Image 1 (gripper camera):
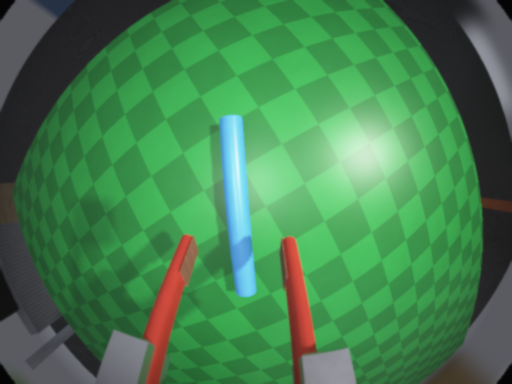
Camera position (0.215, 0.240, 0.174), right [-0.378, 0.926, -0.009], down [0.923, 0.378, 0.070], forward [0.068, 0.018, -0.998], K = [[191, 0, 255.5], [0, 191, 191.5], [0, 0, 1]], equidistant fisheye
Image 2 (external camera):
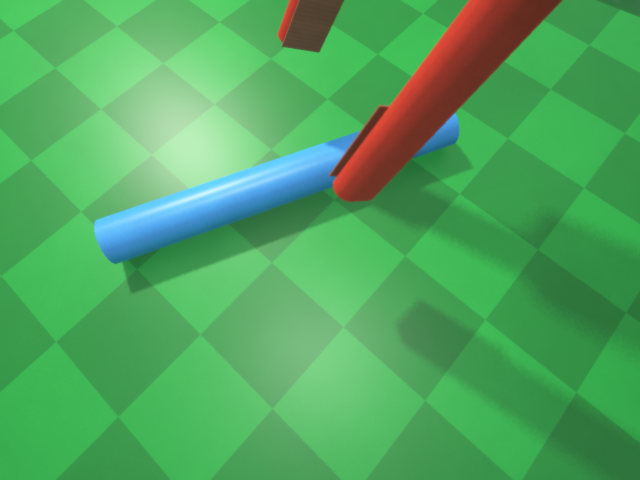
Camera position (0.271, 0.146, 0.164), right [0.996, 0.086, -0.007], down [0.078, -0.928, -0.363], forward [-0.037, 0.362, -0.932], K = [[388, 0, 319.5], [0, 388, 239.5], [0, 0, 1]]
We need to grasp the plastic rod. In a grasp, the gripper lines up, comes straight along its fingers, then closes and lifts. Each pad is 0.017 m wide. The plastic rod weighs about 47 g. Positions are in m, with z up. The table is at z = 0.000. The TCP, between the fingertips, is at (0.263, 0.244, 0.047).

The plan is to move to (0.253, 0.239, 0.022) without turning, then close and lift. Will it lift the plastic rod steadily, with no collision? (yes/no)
no
